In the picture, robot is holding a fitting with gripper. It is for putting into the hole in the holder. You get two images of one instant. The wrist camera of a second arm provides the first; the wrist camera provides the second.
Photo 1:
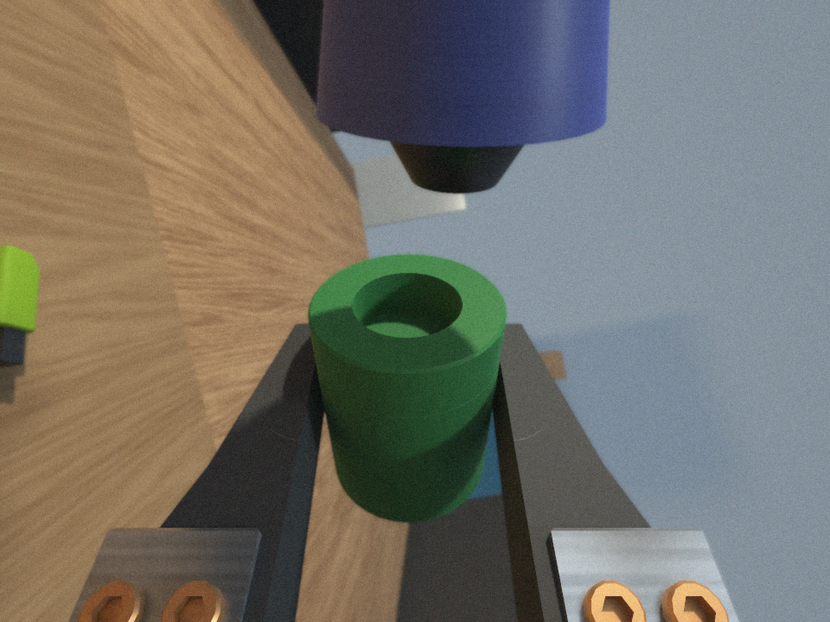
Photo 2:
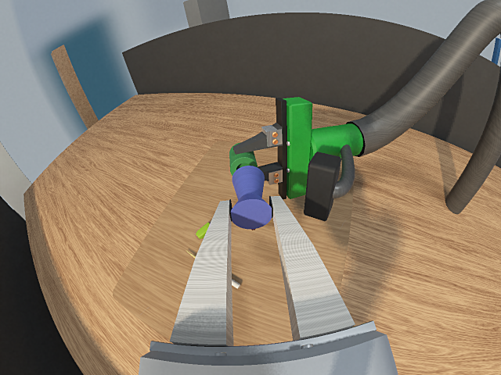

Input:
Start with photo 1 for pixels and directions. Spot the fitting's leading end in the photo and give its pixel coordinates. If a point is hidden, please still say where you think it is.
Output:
x=454, y=178

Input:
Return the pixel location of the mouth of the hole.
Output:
x=407, y=302

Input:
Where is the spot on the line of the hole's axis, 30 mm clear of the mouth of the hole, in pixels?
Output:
x=404, y=68

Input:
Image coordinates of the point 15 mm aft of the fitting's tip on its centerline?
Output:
x=462, y=22

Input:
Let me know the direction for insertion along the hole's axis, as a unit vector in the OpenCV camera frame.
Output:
[0.00, 0.79, 0.61]

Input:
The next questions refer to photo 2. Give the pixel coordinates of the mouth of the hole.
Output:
x=244, y=169

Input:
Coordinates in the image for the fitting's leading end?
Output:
x=247, y=175

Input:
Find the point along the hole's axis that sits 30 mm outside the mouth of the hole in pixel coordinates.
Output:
x=246, y=187

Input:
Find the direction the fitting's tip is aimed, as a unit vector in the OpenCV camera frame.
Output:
[-0.06, -0.61, 0.79]

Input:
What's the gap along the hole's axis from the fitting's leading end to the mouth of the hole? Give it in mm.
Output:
19 mm

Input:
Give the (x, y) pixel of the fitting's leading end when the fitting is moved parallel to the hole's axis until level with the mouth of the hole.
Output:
x=246, y=164

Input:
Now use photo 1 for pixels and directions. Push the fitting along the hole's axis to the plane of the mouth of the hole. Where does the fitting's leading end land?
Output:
x=447, y=313

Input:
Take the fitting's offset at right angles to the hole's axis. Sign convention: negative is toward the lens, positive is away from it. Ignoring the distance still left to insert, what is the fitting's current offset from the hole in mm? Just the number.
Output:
-2

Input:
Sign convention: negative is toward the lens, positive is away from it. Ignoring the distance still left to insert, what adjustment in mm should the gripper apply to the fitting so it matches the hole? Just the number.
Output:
2

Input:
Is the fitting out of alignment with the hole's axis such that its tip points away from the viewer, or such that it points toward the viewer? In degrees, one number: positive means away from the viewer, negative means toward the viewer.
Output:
-3

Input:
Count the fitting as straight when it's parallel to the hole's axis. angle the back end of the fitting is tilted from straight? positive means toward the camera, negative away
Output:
-3°

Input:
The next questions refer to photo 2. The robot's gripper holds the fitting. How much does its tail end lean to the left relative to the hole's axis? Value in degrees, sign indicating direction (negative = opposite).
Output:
3

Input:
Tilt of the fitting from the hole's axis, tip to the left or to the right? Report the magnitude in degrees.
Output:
right, 3°
